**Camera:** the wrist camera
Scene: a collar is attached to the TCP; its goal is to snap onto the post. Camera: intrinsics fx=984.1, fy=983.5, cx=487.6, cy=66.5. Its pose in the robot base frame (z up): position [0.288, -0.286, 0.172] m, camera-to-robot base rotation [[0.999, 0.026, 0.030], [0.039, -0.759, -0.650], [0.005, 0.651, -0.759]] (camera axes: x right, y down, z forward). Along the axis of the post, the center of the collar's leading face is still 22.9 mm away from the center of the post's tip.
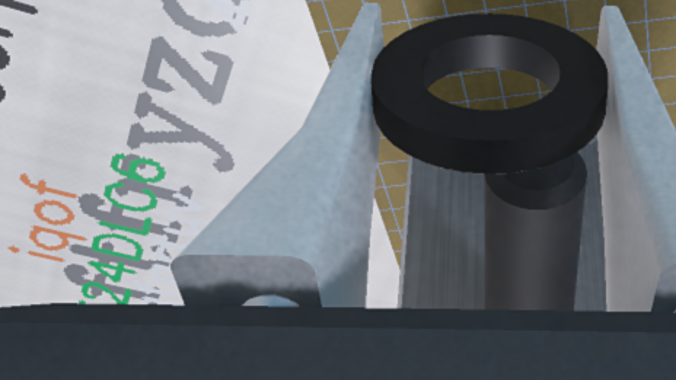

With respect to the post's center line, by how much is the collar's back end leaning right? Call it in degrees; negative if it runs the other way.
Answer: 0
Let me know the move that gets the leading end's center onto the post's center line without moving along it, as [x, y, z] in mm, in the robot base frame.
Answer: [7.1, 0.3, -11.9]
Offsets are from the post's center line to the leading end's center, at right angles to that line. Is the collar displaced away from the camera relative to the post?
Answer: No
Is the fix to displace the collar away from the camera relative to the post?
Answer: Yes
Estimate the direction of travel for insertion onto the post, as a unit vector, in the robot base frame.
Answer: [0.04, -1.00, 0.00]
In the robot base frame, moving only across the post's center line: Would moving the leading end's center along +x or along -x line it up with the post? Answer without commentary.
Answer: +x
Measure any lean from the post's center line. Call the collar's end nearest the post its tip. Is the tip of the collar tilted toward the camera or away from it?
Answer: toward
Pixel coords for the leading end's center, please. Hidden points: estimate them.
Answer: (489, 103)
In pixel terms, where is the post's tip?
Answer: (535, 161)
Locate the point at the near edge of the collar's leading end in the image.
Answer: (484, 175)
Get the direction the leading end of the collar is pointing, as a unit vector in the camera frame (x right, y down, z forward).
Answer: [-0.01, 0.85, 0.53]
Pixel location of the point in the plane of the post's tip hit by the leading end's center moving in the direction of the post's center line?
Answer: (488, 223)
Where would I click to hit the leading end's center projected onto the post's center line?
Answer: (541, 43)
